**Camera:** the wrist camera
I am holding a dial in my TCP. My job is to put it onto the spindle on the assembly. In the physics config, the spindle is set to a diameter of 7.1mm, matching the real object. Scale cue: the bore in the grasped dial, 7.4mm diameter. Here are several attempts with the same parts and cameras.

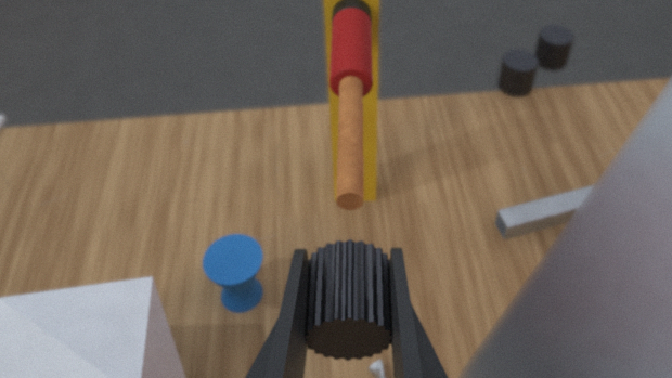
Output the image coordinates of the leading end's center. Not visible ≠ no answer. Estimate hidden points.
[349, 263]
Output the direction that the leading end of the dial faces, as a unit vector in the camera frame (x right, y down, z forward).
[-0.02, -0.70, 0.72]

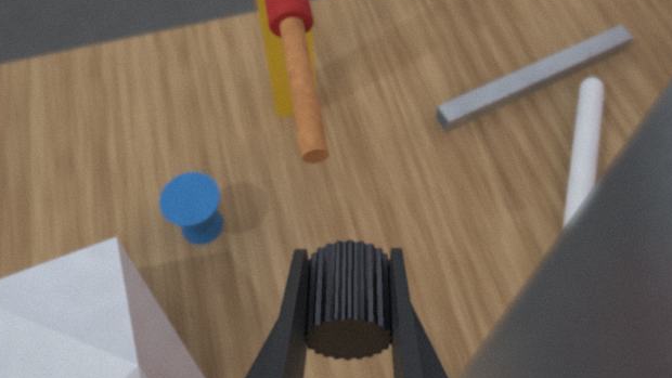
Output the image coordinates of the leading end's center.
[349, 263]
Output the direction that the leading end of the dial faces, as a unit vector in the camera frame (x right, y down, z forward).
[-0.02, -0.70, 0.72]

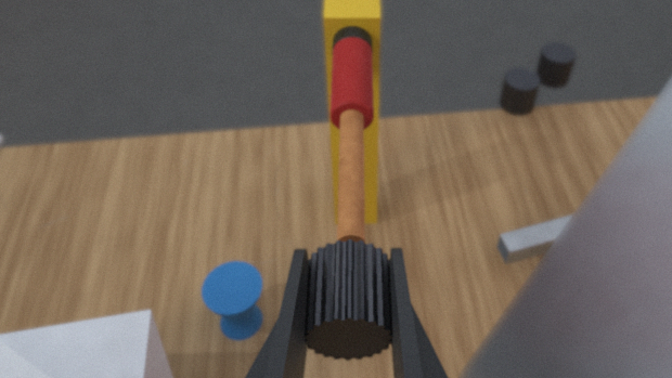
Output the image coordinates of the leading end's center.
[349, 263]
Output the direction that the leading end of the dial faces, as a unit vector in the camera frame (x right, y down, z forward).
[-0.02, -0.70, 0.72]

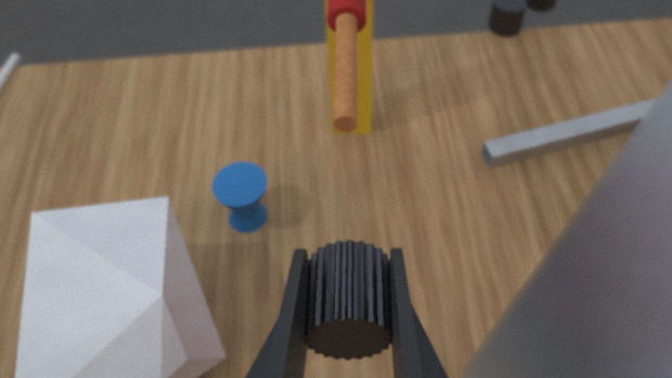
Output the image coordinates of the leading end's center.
[349, 263]
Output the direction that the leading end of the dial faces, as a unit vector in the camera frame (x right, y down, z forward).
[-0.02, -0.70, 0.72]

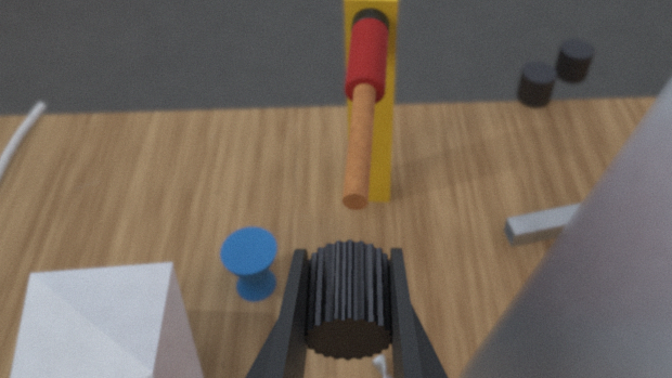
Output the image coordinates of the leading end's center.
[349, 263]
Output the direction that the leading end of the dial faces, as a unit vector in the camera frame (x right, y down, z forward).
[-0.02, -0.70, 0.72]

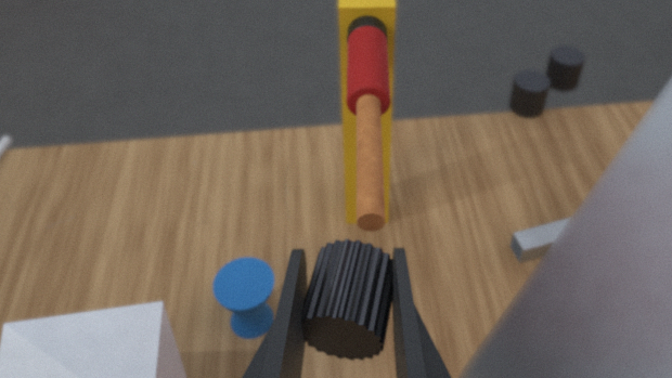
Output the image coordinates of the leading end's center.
[357, 263]
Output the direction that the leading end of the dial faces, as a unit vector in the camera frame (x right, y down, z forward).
[0.19, -0.69, 0.70]

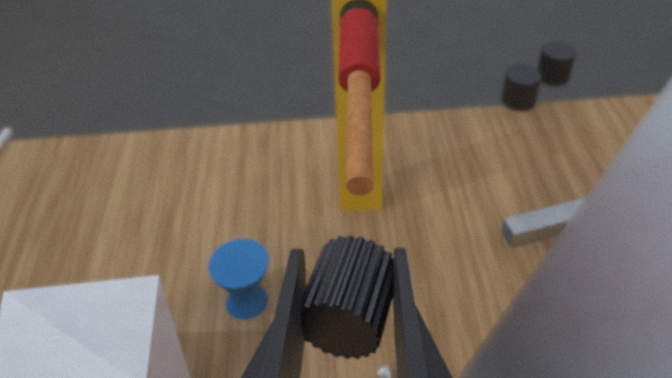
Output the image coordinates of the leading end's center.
[359, 263]
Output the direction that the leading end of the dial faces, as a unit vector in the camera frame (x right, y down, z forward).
[0.25, -0.59, 0.77]

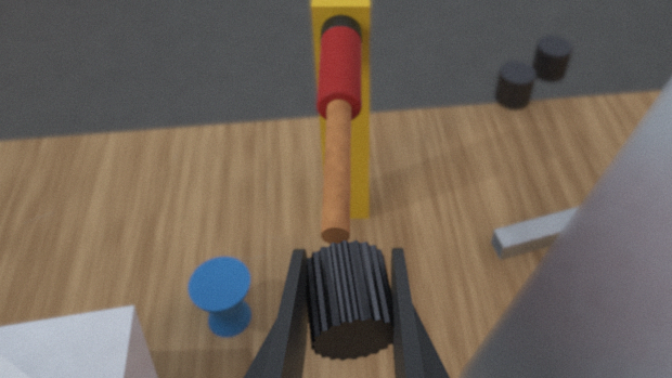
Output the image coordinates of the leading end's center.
[343, 263]
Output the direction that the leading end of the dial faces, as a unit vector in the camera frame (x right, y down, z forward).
[-0.16, -0.71, 0.69]
